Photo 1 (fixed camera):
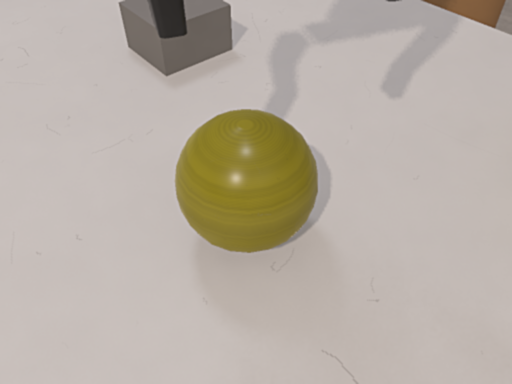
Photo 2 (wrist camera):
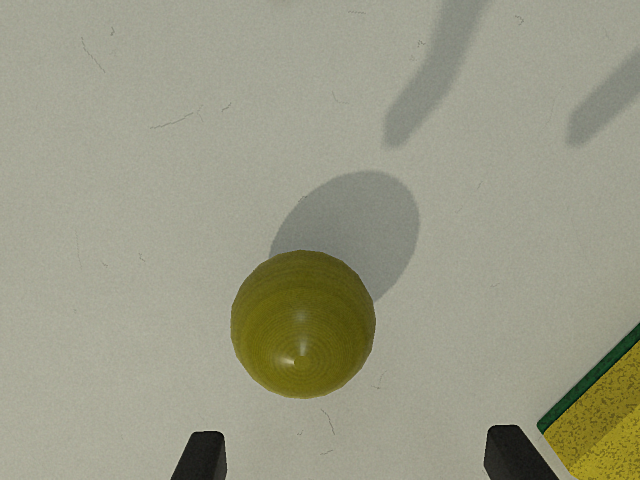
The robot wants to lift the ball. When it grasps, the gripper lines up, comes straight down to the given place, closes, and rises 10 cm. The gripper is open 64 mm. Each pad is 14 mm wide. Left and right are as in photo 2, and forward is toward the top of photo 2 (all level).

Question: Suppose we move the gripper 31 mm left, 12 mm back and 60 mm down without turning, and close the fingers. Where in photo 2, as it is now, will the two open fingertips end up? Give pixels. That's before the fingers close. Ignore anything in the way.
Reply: (176, 359) and (341, 356)

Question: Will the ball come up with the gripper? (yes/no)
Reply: no
